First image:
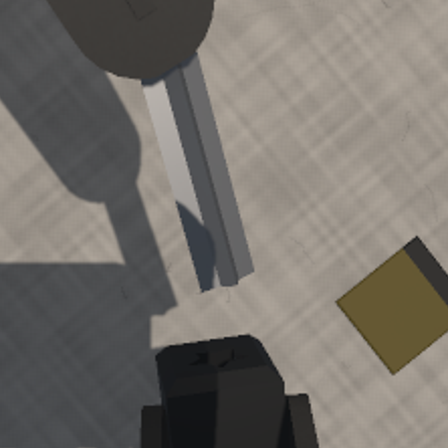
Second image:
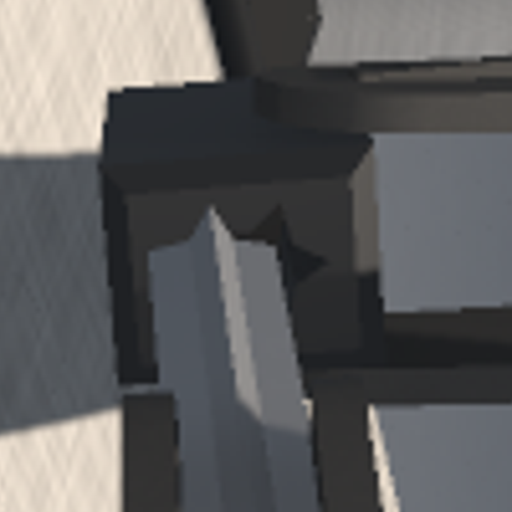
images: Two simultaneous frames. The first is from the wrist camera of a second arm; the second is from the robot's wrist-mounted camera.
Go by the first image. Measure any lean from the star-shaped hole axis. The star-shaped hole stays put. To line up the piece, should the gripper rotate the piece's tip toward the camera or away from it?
Rotate the tip 2° toward the camera.

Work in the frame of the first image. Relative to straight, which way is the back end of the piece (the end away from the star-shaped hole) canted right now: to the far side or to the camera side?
Camera side

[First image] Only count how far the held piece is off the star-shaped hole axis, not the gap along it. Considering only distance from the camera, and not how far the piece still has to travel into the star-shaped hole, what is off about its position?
It is too far from the camera

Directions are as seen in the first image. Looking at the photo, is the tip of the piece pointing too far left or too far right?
It's pointing too far right.

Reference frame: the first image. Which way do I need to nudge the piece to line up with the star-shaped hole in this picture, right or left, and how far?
Left, 3 mm

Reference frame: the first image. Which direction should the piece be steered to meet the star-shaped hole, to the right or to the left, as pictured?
It should be steered to the left.
